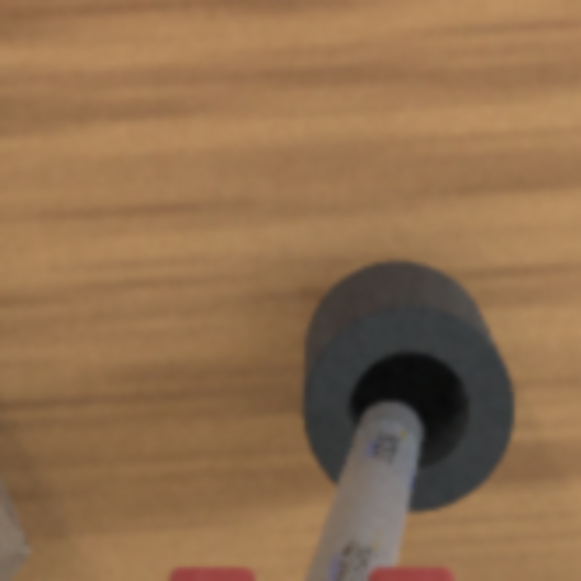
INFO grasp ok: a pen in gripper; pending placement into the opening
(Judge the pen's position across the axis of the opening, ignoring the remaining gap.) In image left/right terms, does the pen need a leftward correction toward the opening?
No
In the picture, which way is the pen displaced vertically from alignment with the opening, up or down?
Down
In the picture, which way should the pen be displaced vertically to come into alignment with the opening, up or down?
Up
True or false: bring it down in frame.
False
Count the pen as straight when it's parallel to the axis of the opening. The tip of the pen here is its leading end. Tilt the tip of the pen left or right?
Left
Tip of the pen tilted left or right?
Right
